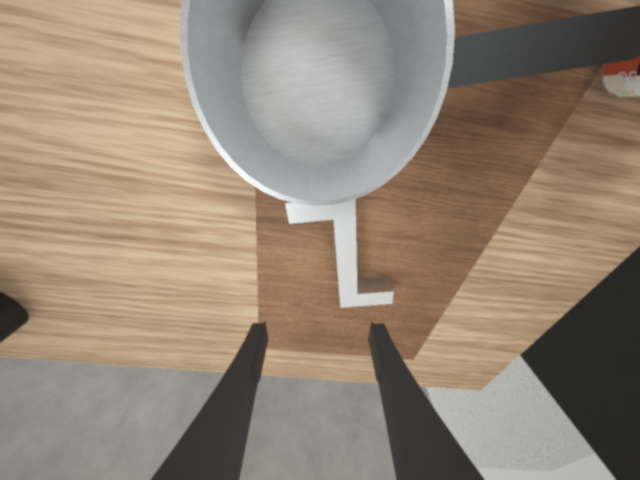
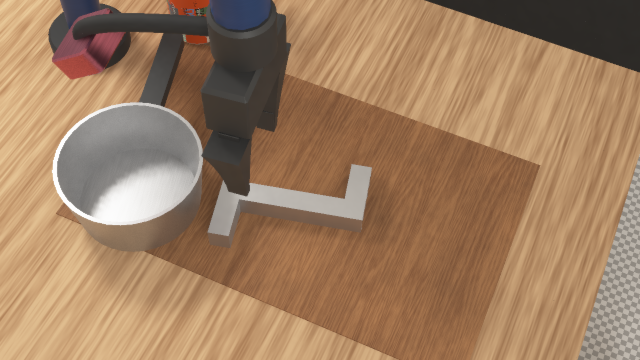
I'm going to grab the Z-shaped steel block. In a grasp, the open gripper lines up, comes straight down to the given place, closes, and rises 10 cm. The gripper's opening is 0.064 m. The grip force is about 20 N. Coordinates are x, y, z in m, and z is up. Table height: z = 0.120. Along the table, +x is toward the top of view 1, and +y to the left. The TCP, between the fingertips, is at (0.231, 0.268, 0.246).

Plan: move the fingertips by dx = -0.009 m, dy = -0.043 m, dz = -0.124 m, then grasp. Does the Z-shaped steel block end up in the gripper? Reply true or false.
true

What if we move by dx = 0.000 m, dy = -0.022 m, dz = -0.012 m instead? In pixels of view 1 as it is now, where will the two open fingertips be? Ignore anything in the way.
(303, 313) and (398, 313)

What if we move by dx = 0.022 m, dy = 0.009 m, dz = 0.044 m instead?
(218, 388) and (373, 388)
